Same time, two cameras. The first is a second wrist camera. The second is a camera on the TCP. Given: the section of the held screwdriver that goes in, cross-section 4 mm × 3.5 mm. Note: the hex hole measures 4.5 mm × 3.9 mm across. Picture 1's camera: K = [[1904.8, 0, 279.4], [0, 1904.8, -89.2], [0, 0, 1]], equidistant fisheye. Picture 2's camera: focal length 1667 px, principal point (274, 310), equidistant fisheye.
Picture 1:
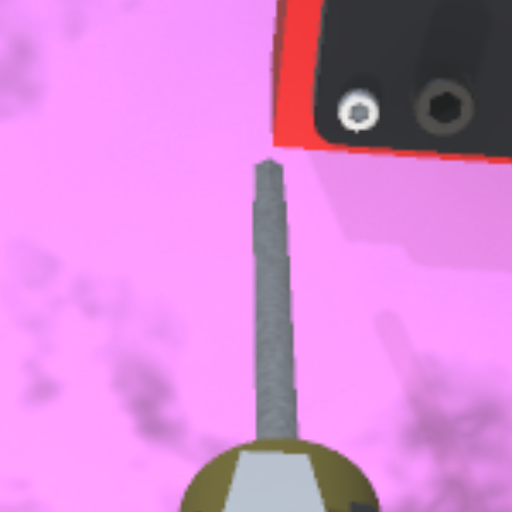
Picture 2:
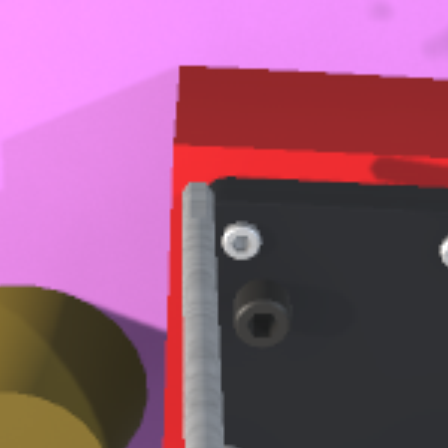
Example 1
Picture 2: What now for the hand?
Swing the held screwdriver's tail end 2° to the left, pivoting on its tip. Move the held screwdriver 8.8 mm to the right and 21.3 mm further from the camera. Then guide it straight in.
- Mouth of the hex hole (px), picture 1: (445, 108)
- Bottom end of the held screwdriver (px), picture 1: (268, 172)
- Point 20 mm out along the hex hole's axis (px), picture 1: (462, 179)
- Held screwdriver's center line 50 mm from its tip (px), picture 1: (275, 373)
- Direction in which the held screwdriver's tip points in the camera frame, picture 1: [-0.02, -0.27, 0.96]
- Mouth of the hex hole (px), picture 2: (262, 325)
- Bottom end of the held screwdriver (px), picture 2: (197, 192)
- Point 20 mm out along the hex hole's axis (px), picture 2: (264, 412)
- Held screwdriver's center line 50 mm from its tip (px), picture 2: (203, 425)
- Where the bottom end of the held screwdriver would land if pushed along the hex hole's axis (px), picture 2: (197, 186)
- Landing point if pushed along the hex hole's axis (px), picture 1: (268, 165)
